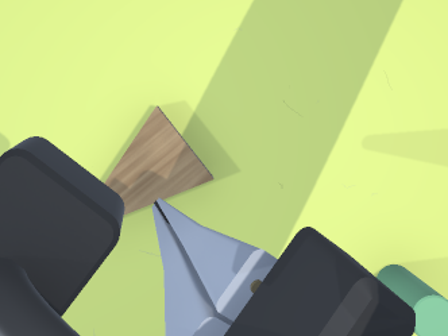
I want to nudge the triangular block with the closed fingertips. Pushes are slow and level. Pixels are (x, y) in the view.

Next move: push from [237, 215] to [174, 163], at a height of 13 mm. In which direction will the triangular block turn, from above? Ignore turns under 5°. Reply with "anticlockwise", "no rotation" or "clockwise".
anticlockwise
